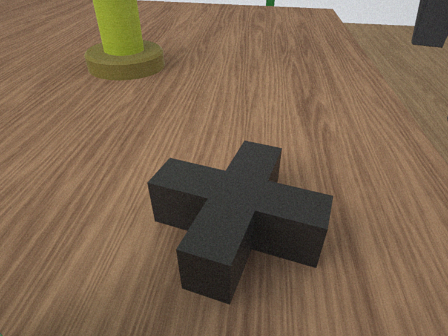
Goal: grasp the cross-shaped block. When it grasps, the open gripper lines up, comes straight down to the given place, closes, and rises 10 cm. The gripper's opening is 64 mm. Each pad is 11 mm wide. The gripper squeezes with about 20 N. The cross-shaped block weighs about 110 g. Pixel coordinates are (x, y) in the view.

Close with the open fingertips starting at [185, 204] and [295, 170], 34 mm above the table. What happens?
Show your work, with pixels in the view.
Way in: clear.
Between the pads: nothing. They close 4 mm short of it.
Answer: The fingers miss it, and close on air.
